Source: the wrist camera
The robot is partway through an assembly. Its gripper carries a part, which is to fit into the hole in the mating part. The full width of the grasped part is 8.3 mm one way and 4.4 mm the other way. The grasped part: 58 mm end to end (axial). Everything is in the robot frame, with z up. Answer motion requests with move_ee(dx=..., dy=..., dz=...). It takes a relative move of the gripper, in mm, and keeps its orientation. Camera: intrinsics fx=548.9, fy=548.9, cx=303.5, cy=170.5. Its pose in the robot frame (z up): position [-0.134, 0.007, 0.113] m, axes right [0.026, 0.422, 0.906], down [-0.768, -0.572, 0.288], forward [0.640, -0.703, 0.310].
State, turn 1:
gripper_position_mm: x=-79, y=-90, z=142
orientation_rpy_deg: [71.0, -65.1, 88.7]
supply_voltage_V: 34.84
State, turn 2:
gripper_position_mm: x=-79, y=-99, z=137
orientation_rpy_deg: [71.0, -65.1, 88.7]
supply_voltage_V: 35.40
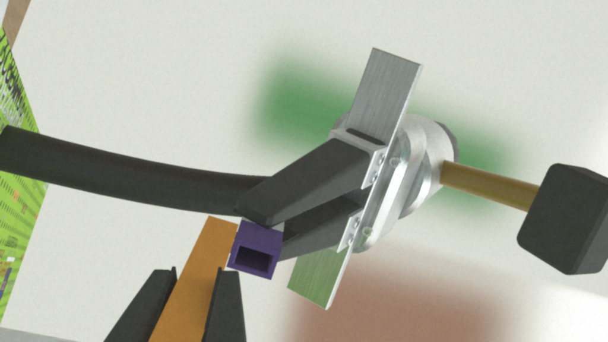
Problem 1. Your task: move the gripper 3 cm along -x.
move_ee(dx=-30, dy=0, dz=0)

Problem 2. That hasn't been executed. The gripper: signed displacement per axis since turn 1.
x=0, y=-9, z=-5
